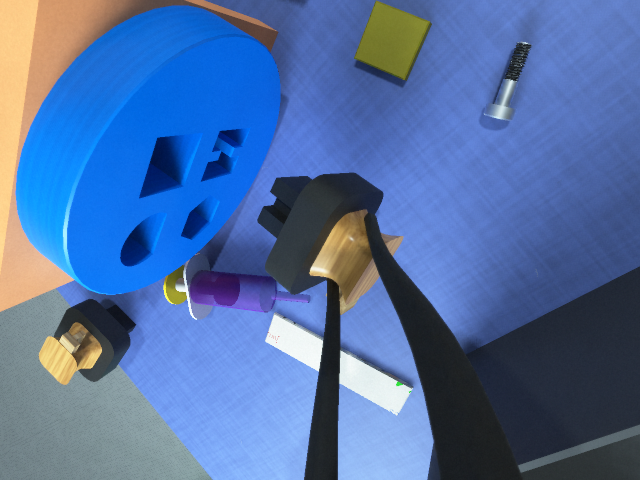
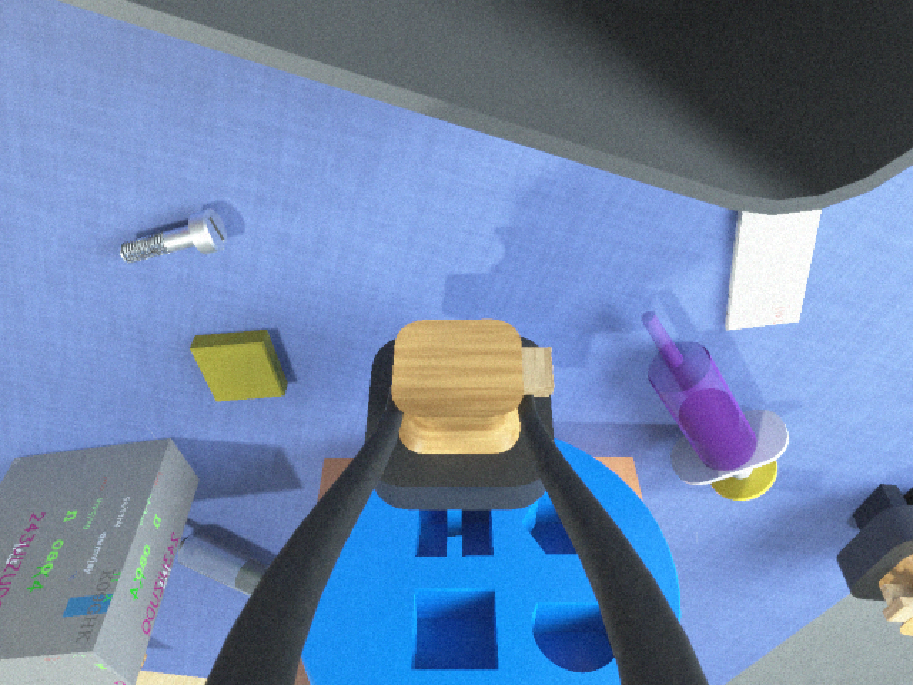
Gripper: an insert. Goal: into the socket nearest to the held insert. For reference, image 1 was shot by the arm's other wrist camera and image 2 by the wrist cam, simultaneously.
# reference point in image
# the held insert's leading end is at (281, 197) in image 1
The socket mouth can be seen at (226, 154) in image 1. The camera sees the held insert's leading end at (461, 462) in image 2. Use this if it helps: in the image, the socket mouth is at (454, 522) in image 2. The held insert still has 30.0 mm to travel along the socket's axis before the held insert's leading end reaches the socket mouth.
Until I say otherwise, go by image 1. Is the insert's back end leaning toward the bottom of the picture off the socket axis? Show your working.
Tip at (281, 197)
30 mm back along its center line: (336, 240)
If it were straight, that would be at (342, 237)
The difference has a component of 4.8 px toward the bottom of the picture
At about 2.56 px/mm, that's 4.8 / 2.56 = 1.9 mm
Its back end leans asin(1.9 / 30) = 4° that way, so its tip points toward the top of the picture
Answer: yes

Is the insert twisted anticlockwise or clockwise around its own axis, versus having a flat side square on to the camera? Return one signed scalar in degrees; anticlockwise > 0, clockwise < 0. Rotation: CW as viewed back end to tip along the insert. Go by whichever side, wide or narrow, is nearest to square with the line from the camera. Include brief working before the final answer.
Across its tip, its midline runs from (272, 216) to (291, 176)
Square to the camera, that would run from (266, 216) to (296, 178)
So it's rolled about 25° anticlockwise
Answer: 25

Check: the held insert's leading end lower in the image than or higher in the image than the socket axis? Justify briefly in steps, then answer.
Tip at (281, 197), socket at (226, 154)
Gap along the axis ≈ 30.0 mm
Pushed straight in, it lands at (224, 158)
Its miss has a component of 5.2 px toward the bottom of the picture
Scale that way ≈ 2.39 px/mm
Offset = 5.2 / 2.39 = 2.2 mm
Answer: lower

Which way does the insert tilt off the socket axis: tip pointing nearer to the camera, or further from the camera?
further
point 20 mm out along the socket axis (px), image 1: (264, 179)
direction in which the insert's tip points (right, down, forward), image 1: [-0.74, -0.58, 0.34]
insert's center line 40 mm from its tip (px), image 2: (458, 386)
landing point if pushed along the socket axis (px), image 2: (461, 523)
